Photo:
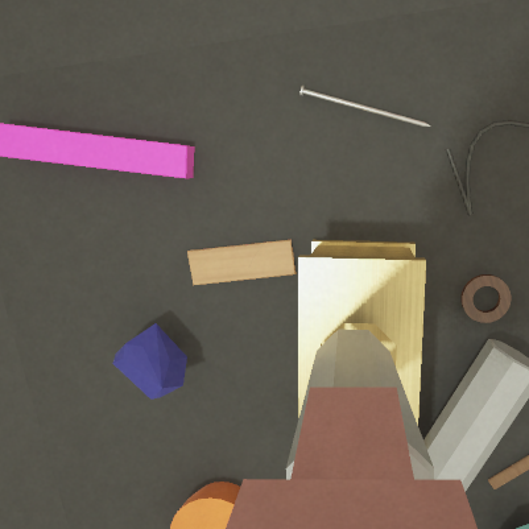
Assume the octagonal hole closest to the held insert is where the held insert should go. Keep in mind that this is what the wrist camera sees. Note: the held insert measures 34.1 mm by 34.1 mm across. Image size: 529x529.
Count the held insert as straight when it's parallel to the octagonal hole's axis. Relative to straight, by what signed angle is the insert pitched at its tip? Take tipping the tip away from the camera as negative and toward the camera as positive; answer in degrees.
-7°

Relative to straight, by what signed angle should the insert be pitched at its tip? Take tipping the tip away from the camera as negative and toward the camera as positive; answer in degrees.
+7°

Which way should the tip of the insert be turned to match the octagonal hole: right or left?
Right

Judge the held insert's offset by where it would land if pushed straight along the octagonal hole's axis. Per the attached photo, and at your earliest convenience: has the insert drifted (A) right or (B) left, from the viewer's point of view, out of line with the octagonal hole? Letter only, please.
B

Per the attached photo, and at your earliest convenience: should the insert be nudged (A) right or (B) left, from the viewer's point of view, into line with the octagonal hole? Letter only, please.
A

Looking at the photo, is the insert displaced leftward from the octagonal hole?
Yes
